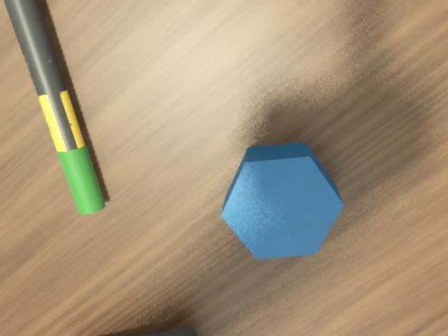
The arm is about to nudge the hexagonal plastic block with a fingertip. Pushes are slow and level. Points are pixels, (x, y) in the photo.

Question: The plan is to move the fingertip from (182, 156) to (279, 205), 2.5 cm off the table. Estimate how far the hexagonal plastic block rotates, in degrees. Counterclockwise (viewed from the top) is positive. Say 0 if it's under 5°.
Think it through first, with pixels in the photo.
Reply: In the photo, it goes mostly right.
The center of mass is at (281, 200). Projected to the push's height, it's at (281, 207).
The push's line passes through the center of mass.
Pushing right, through the center of mass, slides it with almost no turn.
Answer: 0
